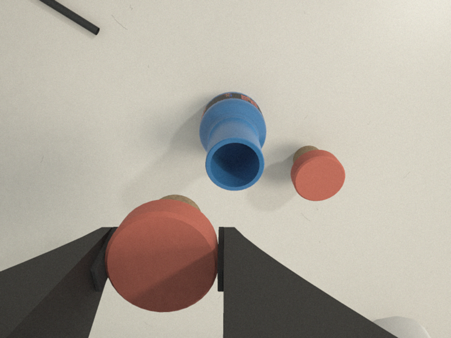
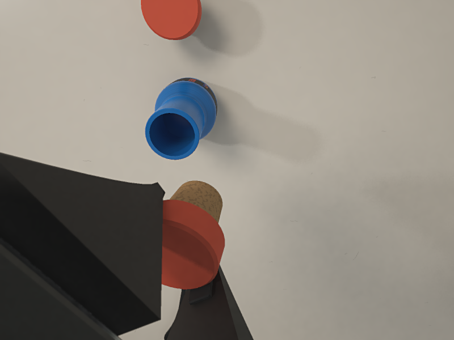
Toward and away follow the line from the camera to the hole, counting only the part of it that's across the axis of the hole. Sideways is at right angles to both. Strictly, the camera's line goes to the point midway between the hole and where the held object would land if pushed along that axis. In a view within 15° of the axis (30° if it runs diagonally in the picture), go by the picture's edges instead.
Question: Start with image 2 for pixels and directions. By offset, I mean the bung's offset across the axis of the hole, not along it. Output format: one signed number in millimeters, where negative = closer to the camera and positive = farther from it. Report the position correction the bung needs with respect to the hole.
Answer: -9.6

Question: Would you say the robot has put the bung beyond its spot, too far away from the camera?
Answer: Yes

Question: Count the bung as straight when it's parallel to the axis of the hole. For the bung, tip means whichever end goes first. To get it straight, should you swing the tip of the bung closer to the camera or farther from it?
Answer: farther

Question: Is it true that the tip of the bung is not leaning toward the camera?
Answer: No

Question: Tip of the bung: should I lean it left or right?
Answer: Left.

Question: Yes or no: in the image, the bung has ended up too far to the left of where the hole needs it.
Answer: No
